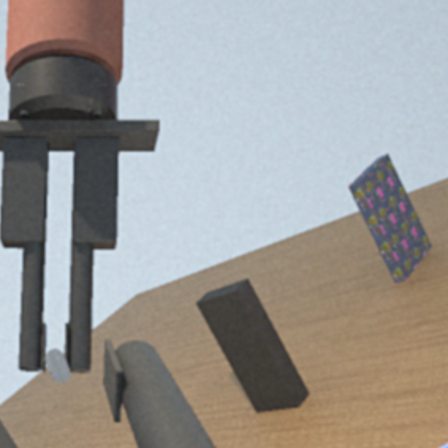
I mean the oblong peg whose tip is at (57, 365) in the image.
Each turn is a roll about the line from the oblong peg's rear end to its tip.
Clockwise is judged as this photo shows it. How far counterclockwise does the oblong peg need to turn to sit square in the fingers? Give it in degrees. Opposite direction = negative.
-23

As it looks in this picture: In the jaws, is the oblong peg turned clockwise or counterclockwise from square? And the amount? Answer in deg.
Counterclockwise, 23 deg

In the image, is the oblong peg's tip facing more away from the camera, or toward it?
Toward

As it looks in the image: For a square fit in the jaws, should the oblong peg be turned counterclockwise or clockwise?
Clockwise
